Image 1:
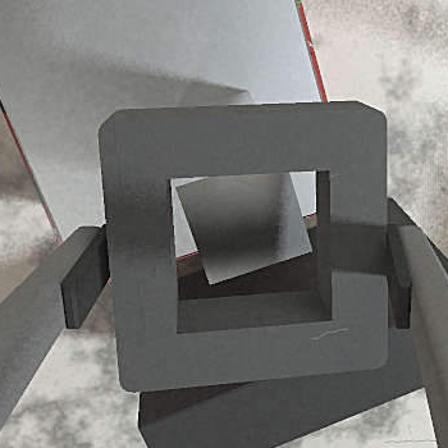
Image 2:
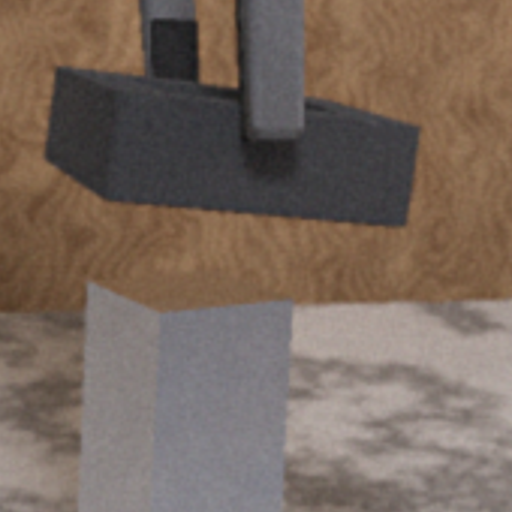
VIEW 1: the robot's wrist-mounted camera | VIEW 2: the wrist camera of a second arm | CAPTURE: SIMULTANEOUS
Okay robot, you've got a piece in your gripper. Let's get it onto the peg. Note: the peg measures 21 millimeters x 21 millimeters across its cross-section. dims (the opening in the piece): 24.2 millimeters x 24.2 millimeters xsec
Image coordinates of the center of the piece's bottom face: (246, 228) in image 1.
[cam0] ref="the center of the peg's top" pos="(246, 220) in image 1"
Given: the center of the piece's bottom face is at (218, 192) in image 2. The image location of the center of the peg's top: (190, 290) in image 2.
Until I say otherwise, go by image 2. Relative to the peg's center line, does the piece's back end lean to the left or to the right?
right

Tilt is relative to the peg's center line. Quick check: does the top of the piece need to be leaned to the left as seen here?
Yes.

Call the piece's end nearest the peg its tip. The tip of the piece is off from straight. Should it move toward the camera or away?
away

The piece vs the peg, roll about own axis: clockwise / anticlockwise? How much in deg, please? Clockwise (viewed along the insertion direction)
clockwise, 15 degrees

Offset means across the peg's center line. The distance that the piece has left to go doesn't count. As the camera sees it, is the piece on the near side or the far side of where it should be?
the far side

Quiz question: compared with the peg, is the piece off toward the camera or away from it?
Away from it

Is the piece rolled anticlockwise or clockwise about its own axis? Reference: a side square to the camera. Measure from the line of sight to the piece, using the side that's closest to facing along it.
anticlockwise
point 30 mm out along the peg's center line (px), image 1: (265, 289)
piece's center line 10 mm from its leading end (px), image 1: (250, 245)
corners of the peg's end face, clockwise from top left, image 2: (87, 280), (217, 269), (293, 299), (159, 313)
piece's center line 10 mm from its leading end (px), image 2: (228, 122)
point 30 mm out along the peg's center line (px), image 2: (200, 78)
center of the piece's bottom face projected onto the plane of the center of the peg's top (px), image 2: (214, 287)
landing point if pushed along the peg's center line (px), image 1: (239, 201)

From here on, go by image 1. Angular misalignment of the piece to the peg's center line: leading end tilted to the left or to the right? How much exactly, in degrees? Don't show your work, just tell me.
0 degrees

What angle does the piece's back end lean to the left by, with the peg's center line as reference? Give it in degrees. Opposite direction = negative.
0
